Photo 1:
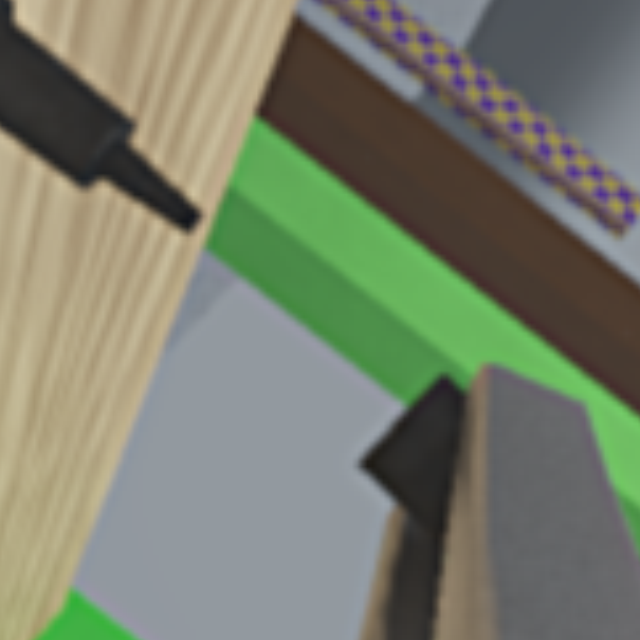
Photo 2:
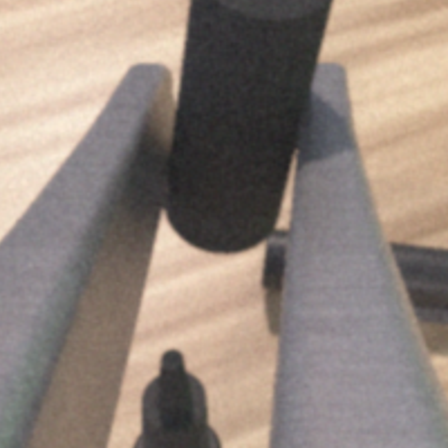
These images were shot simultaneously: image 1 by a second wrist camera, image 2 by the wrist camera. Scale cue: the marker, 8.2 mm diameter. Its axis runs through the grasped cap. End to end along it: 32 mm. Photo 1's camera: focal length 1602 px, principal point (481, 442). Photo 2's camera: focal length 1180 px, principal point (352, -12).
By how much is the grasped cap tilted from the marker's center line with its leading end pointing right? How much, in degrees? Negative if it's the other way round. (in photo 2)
-6
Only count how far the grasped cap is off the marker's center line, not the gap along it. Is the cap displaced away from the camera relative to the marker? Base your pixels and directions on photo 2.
Yes
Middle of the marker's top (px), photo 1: (196, 224)
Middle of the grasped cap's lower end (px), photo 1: (398, 417)
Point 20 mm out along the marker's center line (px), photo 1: (384, 372)
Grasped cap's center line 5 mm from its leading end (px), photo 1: (440, 456)
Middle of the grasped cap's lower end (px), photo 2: (222, 206)
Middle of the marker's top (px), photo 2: (172, 359)
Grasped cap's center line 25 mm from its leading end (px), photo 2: (255, 29)
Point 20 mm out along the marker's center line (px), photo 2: (167, 254)
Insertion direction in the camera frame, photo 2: [-0.08, 0.72, 0.69]
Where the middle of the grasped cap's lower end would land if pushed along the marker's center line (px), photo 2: (220, 329)
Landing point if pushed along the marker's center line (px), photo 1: (190, 254)
